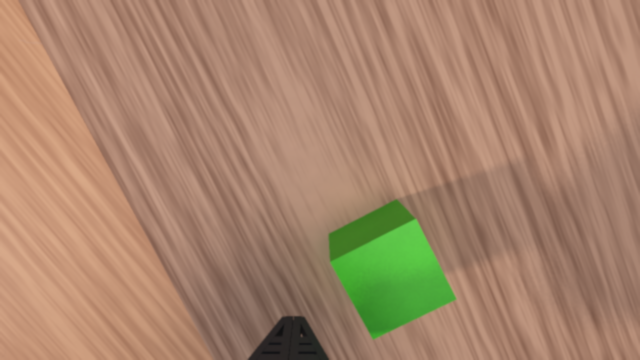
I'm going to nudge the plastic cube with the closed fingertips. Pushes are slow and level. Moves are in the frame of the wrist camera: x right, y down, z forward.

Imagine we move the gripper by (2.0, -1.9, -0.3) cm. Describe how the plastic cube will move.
It slides, and turns clockwise by about 15° (seen from above).

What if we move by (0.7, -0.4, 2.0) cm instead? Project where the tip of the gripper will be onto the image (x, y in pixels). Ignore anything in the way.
(314, 292)

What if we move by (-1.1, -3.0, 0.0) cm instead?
(262, 236)
